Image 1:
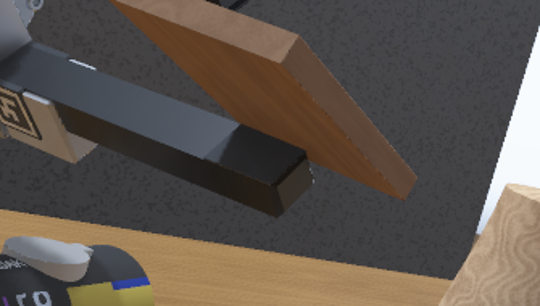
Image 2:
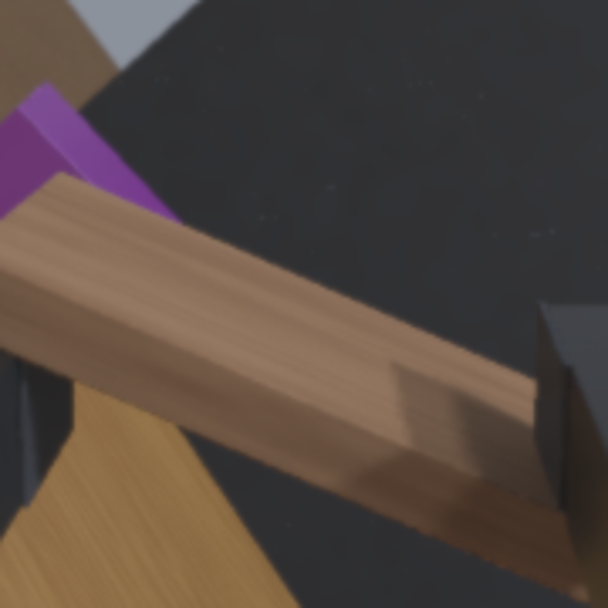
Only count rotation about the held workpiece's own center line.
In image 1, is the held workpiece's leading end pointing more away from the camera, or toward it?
Toward

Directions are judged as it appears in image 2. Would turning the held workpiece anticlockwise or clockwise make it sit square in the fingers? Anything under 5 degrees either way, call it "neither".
Anticlockwise

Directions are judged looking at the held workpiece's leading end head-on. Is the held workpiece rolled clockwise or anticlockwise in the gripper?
Anticlockwise

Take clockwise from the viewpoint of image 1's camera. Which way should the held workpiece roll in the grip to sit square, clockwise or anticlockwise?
Clockwise

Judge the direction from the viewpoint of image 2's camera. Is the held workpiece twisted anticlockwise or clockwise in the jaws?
Clockwise
